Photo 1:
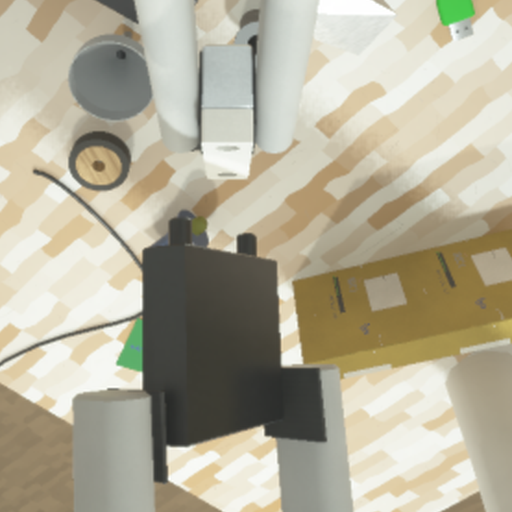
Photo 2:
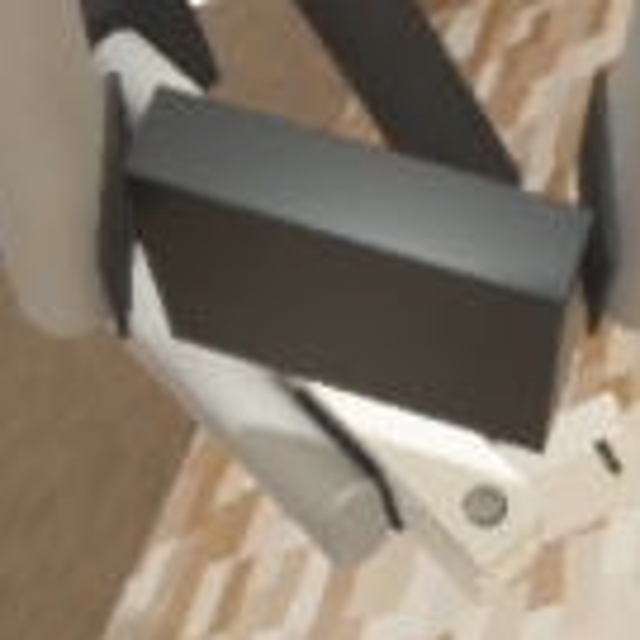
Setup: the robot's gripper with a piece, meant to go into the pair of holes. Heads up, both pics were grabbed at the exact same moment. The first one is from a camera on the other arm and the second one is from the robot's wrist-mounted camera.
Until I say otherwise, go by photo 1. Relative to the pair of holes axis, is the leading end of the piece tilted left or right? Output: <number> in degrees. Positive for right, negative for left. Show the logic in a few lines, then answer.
Leading end at (215, 227)
30 mm back along its center line: (219, 352)
If it were straight, that would be at (215, 351)
The difference has a component of 3.9 px right
At about 4.18 px/mm, that's 3.9 / 4.18 = 0.9 mm
Its rear end leans asin(0.9 / 30) = 2° that way, so its leading end points left
=> -2
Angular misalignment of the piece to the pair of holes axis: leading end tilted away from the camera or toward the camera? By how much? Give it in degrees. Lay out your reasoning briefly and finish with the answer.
If it were straight, the piece would be seen about 83° from end-on
It's seen about 81° from end-on
Its rear end leans 83 - 81 = 2° toward the camera, so its leading end points away from the camera
=> 2 deg away
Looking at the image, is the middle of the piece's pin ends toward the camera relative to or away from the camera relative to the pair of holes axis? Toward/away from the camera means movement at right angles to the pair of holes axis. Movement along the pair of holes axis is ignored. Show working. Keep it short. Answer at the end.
Photo 1: leading end at (215, 227), pair of holes at (227, 162)
Photo 2: leading end at (372, 378), pair of holes at (400, 416)
Let g be the gap along the axis, d the offset away from photo 1's camera, and s the offset to the right in photo 1
s ≈ -2.9 mm
In photo 1 it looks 16.0 mm out along the axis: 0.98 g + 0.21 d = 16.0
In photo 2 it looks 4.9 mm out along the axis: 0.32 g - 0.74 d + 0.59 s = 4.9
Solving: g = 16.7 mm, d = -1.7 mm
=> toward
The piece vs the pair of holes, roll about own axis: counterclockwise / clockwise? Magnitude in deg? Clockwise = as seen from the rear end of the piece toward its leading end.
29 deg counterclockwise
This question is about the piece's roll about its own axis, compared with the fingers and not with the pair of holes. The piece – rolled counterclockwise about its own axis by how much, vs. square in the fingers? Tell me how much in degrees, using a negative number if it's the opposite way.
-20
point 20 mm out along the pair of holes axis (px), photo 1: (227, 240)
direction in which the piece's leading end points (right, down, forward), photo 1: [-0.03, -0.97, 0.26]
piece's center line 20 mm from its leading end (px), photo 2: (365, 309)
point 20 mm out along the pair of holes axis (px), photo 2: (397, 363)
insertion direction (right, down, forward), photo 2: [0.04, 0.35, 0.94]
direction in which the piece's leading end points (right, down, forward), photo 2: [0.04, 0.39, 0.92]
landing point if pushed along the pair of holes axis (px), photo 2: (376, 421)
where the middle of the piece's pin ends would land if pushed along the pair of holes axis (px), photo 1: (216, 161)
